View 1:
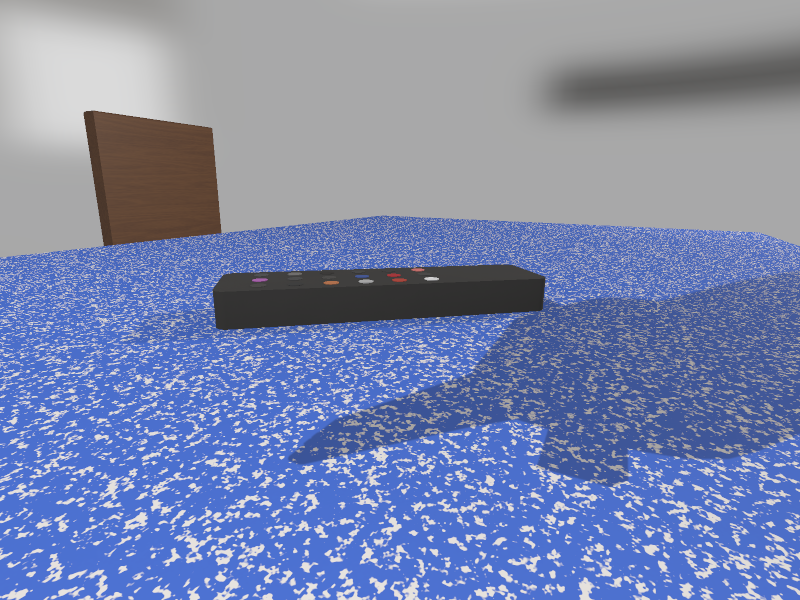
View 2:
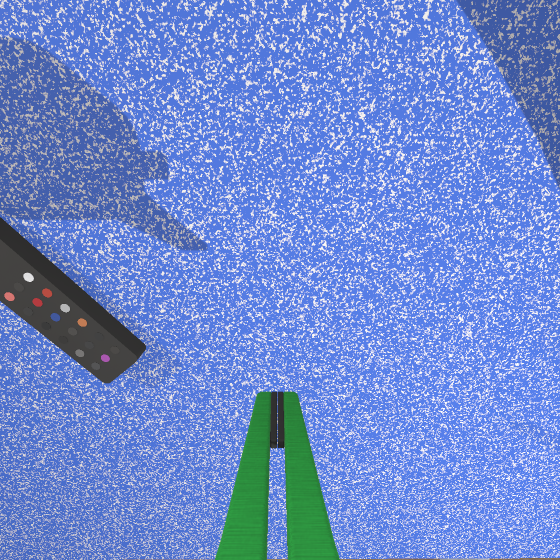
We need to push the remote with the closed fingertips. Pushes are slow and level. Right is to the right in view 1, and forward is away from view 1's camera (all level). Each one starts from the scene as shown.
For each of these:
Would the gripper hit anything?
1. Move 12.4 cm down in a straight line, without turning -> Yes.
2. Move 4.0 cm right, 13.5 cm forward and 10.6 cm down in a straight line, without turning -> Yes.
